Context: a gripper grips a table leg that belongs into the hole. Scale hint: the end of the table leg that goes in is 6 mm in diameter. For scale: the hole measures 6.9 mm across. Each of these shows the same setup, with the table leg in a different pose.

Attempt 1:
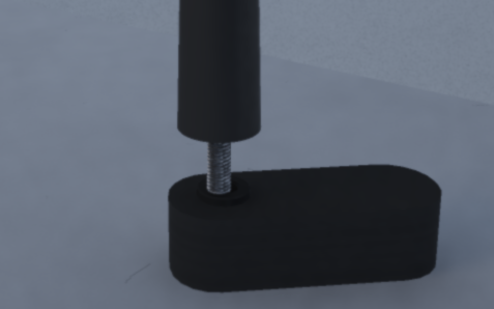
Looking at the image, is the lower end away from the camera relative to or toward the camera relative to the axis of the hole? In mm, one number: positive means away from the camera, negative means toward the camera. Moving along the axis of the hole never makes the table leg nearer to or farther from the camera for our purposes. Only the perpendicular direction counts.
-3

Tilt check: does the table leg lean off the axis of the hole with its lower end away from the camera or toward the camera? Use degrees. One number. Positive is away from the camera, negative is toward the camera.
0

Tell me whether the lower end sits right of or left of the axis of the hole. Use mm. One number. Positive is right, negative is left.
-1
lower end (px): [218, 188]
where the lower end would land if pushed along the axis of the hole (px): [218, 191]
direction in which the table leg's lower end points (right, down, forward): [0.02, 0.97, 0.25]
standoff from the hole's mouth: 1 mm

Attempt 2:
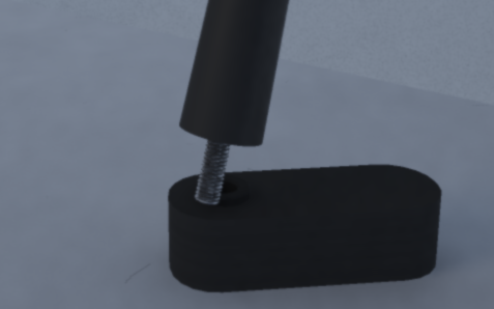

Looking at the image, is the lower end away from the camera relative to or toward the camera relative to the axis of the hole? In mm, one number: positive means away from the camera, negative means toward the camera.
-9

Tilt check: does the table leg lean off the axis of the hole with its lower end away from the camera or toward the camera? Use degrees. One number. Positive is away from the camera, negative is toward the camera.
-10

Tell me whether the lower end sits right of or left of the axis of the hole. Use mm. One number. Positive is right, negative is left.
-4
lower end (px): [206, 200]
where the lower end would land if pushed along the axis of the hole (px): [206, 203]
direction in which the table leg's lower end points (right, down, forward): [-0.20, 0.98, 0.08]
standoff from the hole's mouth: 1 mm
